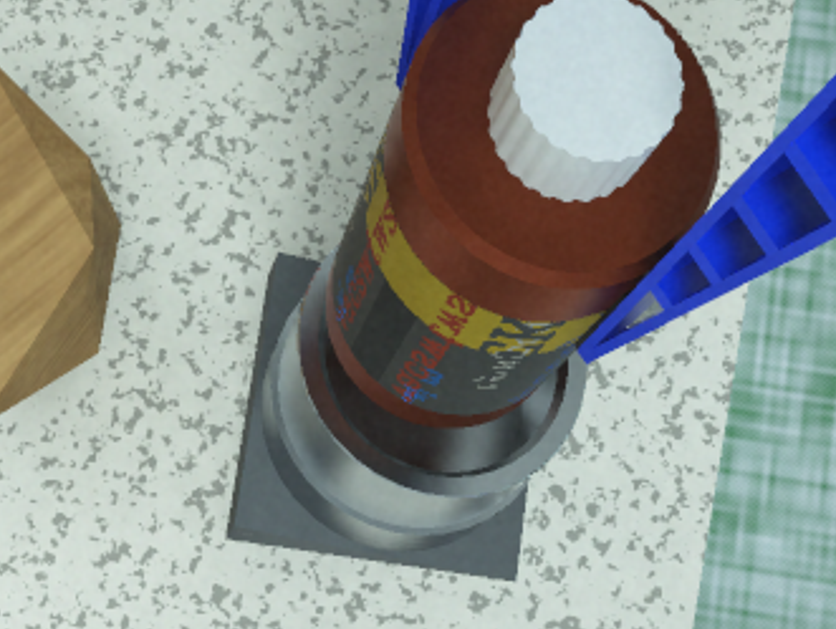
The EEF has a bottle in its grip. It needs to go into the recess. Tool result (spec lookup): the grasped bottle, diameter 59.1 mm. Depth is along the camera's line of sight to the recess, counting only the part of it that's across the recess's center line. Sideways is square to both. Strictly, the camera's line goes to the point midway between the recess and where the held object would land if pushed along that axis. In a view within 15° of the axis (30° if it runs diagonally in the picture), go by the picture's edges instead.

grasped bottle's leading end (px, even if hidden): x=441, y=313
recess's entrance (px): x=445, y=351
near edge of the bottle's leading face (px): x=379, y=400
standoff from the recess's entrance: 6 mm
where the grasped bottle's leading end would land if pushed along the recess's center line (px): x=433, y=325
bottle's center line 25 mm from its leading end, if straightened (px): x=479, y=259
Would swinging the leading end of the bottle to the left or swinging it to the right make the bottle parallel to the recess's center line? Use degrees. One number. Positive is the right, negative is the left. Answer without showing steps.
0
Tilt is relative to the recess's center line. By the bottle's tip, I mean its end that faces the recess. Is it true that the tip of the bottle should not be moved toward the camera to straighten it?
No
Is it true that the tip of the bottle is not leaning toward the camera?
Yes
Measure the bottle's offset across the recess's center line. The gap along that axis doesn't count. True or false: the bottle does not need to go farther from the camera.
True
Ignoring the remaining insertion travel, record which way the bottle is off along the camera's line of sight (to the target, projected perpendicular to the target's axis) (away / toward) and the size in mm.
Away, 4 mm
